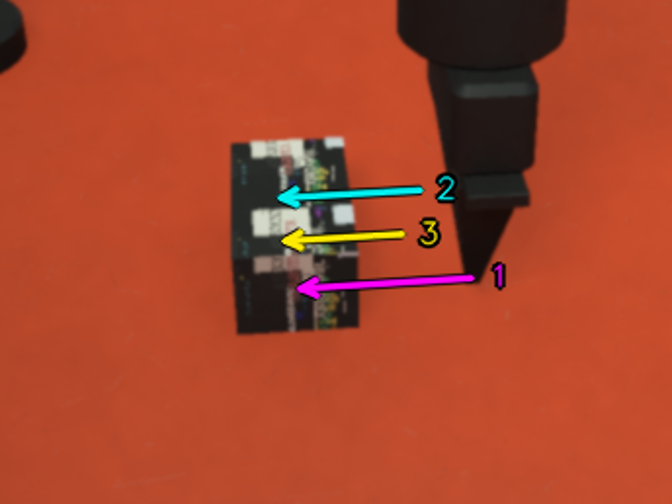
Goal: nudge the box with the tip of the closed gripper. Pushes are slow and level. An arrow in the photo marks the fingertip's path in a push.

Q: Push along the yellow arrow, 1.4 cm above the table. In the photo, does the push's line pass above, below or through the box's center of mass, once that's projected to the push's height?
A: Through it

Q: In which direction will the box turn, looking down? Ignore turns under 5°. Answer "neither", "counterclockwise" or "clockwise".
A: neither
